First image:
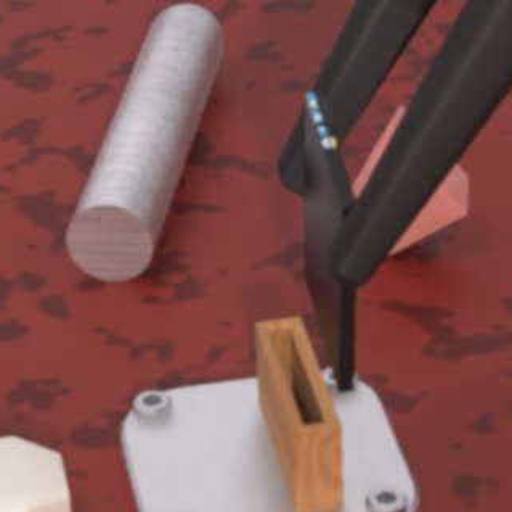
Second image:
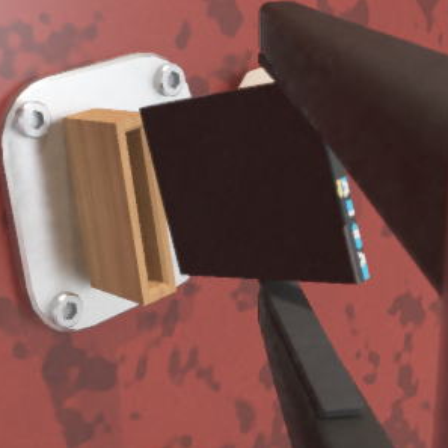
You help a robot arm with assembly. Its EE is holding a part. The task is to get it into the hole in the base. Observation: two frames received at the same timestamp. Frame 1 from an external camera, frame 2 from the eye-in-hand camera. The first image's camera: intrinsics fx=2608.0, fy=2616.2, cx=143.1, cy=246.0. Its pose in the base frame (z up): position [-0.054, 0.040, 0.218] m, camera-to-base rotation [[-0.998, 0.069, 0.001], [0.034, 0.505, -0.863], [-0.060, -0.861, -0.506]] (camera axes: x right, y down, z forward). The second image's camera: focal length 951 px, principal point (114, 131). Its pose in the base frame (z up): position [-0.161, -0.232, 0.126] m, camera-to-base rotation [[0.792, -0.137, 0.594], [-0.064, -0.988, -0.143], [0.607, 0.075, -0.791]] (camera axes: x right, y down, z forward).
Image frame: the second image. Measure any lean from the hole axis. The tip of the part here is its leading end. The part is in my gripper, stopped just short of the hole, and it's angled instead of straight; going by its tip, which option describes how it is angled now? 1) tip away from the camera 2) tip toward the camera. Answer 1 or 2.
1
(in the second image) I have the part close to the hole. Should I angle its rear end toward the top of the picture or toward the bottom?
Bottom
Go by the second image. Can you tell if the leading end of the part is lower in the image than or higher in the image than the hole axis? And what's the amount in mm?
higher, 3.3 mm
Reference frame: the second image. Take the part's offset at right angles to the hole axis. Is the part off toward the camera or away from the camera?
toward the camera
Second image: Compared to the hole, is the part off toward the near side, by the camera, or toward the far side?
Toward the near side, 5.6 mm.
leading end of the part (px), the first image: (328, 333)
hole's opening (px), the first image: (296, 372)
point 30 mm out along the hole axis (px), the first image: (290, 184)
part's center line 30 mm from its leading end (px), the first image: (330, 159)
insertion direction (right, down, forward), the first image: [0.06, 0.86, 0.51]
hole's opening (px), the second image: (147, 210)
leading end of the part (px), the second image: (164, 190)
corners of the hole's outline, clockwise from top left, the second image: (127, 132), (142, 127), (166, 283), (151, 290)
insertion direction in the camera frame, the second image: [-0.61, -0.08, 0.79]
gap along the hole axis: 9.3 mm
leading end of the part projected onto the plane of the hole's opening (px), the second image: (123, 182)
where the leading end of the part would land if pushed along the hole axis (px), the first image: (330, 390)
